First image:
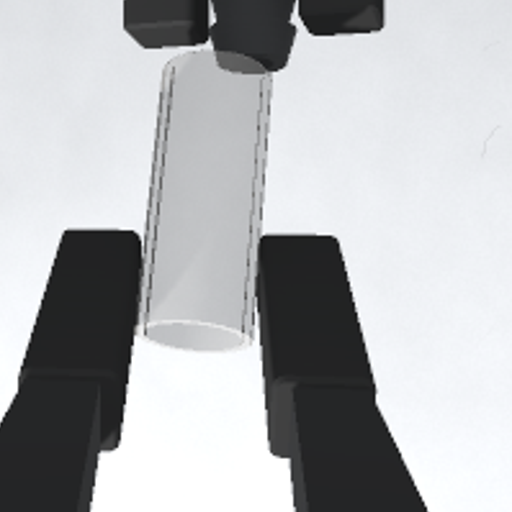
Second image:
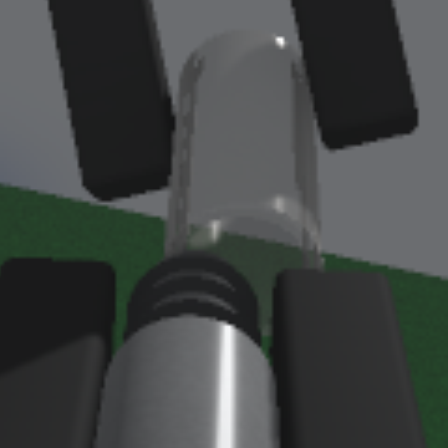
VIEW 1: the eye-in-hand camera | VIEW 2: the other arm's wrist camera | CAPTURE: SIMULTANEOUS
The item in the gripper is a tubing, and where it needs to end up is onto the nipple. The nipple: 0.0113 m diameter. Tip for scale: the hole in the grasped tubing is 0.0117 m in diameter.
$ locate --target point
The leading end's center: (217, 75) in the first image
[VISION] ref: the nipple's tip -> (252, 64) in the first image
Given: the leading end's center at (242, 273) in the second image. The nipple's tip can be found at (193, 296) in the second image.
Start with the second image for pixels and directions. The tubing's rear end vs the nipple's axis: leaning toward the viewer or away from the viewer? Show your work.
Leading end at (242, 273)
30 mm back along its center line: (245, 111)
If it were straight, that would be at (239, 163)
The difference has a component of 53.8 px toward the viewer
At about 9.39 px/mm, that's 53.8 / 9.39 = 5.7 mm
Its rear end leans asin(5.7 / 30) = 11° that way, so its leading end points away from the viewer
So: Toward
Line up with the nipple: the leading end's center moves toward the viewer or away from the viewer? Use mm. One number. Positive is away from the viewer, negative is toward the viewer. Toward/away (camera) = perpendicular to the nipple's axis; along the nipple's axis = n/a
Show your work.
The second image: leading end at (242, 273), nipple at (193, 296)
The first image: leading end at (217, 75), nipple at (252, 64)
Let g be the gap along the axis, d the offset away from the second image's camera, and s the offset to the right in the second image
s ≈ 4.2 mm
In the second image it looks 2.2 mm out along the axis: 0.39 g - 0.92 d + 0.03 s = 2.2
In the first image it looks 1.5 mm out along the axis: 0.95 g + 0.3 d + 0.06 s = 1.5
Solving: g = 1.8 mm, d = -1.5 mm
So: 1.5
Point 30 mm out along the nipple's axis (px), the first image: (247, 297)
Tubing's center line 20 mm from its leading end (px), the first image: (203, 222)
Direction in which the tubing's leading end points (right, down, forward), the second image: [-0.05, 0.56, -0.83]
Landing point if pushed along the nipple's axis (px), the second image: (242, 281)
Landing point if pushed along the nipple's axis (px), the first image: (217, 62)
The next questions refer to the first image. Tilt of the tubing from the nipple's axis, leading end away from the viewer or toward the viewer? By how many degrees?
Away, 11°
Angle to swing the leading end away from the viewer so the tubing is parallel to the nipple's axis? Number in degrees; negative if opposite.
-11
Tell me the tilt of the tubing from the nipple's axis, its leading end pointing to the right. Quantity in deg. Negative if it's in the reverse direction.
3
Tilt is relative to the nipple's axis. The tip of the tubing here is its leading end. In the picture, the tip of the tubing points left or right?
right
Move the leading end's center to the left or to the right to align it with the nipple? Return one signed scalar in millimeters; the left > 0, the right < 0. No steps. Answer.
-4.4
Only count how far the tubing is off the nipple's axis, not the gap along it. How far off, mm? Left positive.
4.4 mm
